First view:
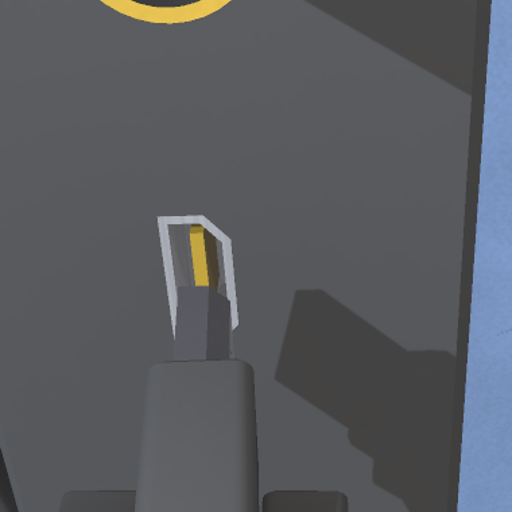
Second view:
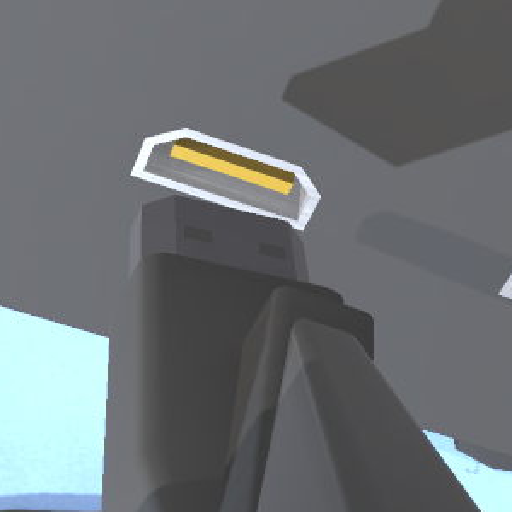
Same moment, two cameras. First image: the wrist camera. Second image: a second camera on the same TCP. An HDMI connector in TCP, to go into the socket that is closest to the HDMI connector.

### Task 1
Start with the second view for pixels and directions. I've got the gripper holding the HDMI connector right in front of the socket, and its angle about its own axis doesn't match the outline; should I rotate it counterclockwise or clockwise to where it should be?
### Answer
Rotate it 2° counterclockwise.

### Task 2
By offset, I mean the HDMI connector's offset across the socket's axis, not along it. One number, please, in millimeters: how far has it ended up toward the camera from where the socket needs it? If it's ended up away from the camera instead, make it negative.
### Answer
+1.7 mm

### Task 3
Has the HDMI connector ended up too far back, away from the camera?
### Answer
No

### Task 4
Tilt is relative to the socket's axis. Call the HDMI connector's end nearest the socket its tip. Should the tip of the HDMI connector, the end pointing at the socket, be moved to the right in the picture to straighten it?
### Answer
Yes

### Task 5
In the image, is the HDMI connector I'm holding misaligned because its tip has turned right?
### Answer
No

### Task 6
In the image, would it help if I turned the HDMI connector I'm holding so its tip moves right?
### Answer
Yes
